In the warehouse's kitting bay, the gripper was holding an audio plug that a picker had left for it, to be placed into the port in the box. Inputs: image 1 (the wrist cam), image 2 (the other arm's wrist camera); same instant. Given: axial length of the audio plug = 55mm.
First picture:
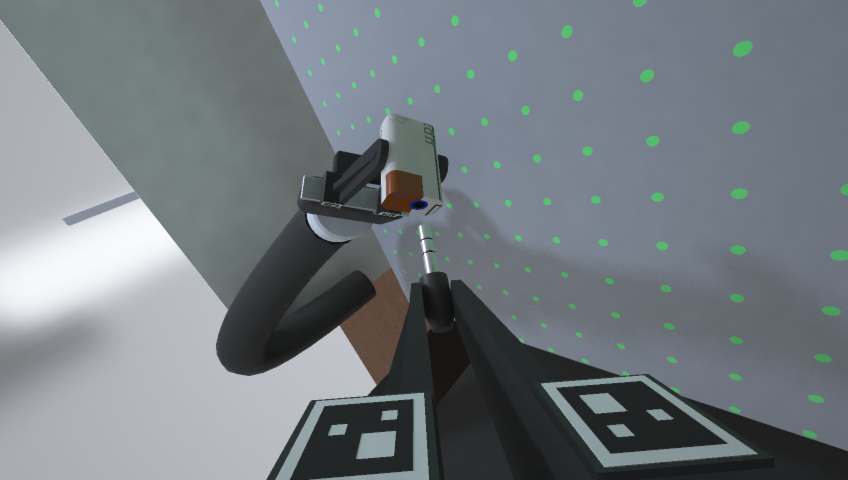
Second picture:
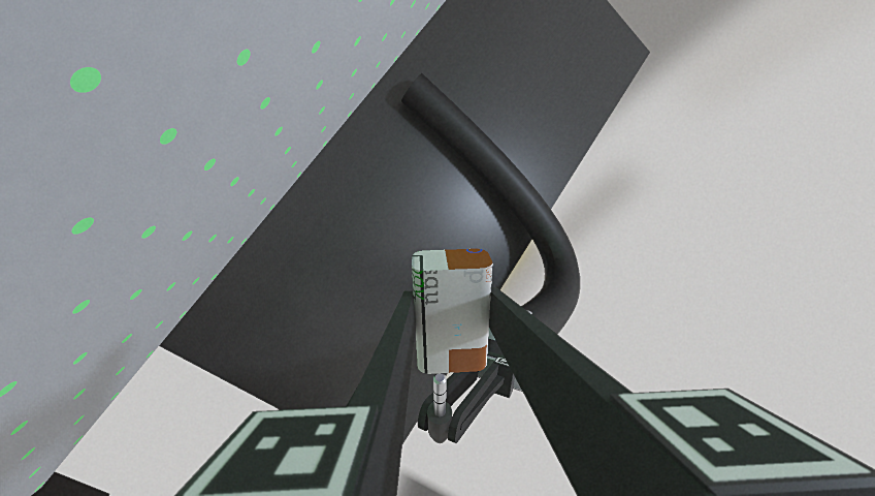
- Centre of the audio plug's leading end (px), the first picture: x=423, y=226
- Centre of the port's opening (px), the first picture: x=418, y=205
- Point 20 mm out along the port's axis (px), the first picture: x=421, y=239
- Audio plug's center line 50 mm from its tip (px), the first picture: x=440, y=319
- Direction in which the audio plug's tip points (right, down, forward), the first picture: [-0.15, -0.84, 0.52]
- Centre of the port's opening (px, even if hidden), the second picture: x=444, y=357
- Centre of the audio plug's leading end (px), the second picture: x=439, y=377
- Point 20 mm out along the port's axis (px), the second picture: x=444, y=388
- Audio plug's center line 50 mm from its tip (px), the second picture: x=439, y=431
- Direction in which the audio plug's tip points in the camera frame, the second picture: [0.00, -0.83, -0.56]
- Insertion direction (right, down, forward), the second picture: [-0.02, -0.91, -0.41]
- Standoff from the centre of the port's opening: 12.0 mm
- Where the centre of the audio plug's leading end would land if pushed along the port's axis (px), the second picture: x=439, y=358
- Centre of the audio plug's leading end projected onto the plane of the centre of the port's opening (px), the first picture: x=422, y=206

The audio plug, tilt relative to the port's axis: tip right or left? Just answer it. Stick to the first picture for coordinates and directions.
Left

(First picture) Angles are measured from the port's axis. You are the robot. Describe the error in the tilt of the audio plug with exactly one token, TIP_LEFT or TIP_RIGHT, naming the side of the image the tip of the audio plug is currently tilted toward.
TIP_LEFT

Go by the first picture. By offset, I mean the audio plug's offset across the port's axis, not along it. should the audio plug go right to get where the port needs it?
no

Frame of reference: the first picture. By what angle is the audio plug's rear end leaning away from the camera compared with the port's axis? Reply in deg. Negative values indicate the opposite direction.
-8

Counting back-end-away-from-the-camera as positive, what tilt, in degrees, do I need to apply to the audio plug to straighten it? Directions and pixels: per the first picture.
8 degrees

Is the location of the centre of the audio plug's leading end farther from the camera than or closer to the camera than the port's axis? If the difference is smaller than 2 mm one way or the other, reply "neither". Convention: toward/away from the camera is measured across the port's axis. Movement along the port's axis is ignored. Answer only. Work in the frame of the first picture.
neither

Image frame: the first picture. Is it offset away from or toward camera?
Away

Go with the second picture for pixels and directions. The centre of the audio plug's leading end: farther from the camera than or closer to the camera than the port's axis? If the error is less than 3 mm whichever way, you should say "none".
none

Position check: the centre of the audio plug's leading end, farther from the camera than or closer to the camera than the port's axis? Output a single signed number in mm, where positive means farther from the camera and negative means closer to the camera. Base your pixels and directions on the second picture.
-0.6

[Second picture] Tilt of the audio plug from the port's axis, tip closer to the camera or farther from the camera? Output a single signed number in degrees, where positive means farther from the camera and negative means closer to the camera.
-9
